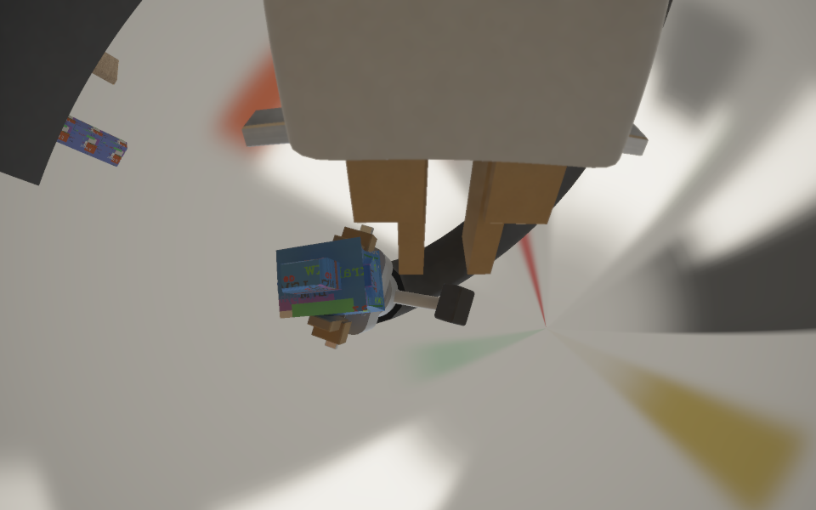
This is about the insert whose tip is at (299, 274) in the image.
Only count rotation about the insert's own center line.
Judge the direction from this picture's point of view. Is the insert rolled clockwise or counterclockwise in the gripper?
counterclockwise
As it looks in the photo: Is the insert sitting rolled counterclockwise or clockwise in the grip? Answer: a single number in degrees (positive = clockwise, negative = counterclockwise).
-23
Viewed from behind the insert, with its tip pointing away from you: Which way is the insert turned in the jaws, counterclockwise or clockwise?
clockwise
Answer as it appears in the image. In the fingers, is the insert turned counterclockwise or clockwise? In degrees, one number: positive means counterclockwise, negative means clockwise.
23
